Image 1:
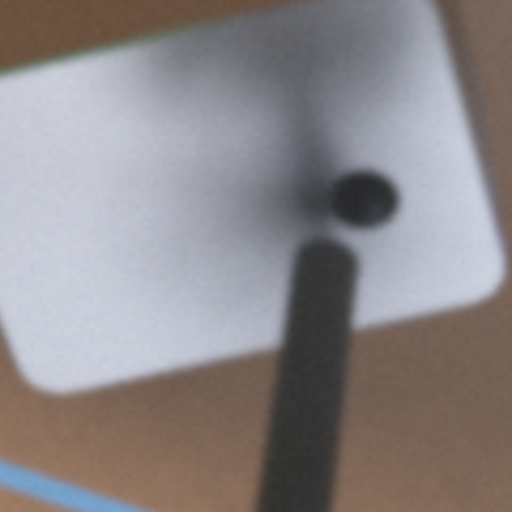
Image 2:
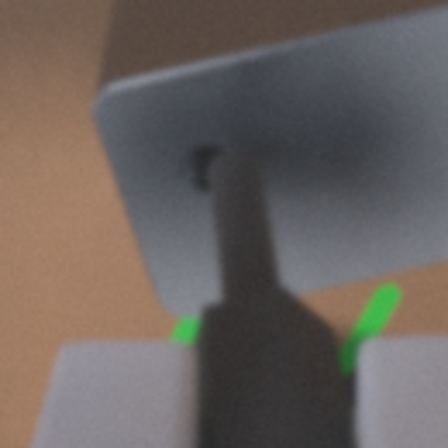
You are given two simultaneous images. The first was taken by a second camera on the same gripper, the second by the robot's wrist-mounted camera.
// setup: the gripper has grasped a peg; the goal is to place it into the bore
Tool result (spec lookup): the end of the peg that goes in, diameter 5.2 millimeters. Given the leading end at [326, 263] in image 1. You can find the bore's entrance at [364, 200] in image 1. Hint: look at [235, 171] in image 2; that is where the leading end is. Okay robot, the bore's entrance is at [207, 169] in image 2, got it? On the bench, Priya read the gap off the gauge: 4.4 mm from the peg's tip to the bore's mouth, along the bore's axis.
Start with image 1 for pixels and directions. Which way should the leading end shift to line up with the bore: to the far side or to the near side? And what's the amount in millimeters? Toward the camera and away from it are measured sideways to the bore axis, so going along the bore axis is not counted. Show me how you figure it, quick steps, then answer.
Image 1: leading end at [326, 263], bore at [364, 200]
Image 2: leading end at [235, 171], bore at [207, 169]
Let g be the gap along the axis, d the offset away from image 1's camera, and s the offset to the right in image 1
s ≈ -3.0 mm
In image 1 it looks 4.7 mm out along the axis: 0.55 g + 0.84 d + 0.01 s = 4.7
In image 2 it looks 0.1 mm out along the axis: 0.58 g - 0.81 d + 0.08 s = 0.1
Solving: g = 4.4 mm, d = 2.7 mm
=> near side, 2.7 mm

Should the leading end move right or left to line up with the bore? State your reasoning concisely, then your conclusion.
Leading end at [326, 263], bore at [364, 200]
Gap along the axis ≈ 4.4 mm
Pushed straight in, it lands at [326, 230]
Its miss has a component of 38.7 px left
Scale that way ≈ 12.86 px/mm
Offset = 38.7 / 12.86 = 3.0 mm
=> right

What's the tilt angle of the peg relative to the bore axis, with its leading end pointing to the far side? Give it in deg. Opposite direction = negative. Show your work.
If it were straight, the peg would be seen about 35° from end-on
It's seen about 42° from end-on
Its back end leans 42 - 35 = 7° to the far side, so its leading end points to the near side
=> -7

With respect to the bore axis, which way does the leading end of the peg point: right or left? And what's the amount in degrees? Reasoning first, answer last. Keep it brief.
Leading end at [326, 263]
20 mm back along its center line: [300, 460]
If it were straight, that would be at [327, 435]
The difference has a component of 28.7 px left
At about 14.73 px/mm, that's 28.7 / 14.73 = 1.9 mm
Its back end leans asin(1.9 / 20) = 5° that way, so its leading end points right
=> right, 5°

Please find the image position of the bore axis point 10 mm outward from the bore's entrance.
[367, 276]

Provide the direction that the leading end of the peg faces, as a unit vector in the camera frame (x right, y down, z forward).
[0.09, -0.52, 0.85]

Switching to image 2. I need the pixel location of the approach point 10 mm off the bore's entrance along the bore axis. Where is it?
[202, 231]

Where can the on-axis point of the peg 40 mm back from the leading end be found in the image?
[269, 428]

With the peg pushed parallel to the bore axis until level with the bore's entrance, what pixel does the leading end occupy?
[237, 145]

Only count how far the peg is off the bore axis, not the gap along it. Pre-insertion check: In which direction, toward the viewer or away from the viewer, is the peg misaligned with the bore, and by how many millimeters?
Toward the viewer, 3.0 mm

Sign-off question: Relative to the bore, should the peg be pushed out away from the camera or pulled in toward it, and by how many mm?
Out away from the camera, 3.0 mm
